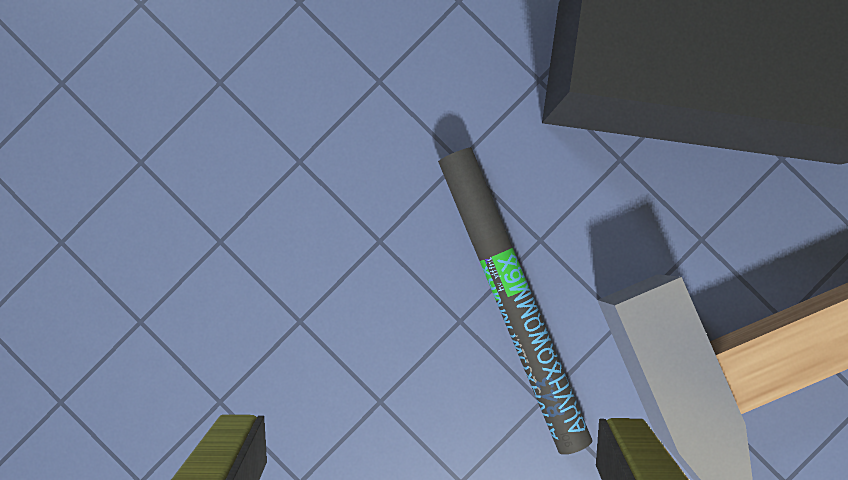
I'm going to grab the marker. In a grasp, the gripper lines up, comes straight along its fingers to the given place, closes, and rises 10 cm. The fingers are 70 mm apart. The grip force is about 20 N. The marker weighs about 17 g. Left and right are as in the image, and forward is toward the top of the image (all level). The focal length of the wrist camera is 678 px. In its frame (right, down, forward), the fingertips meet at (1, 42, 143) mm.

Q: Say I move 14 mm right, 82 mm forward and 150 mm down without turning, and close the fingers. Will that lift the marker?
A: No
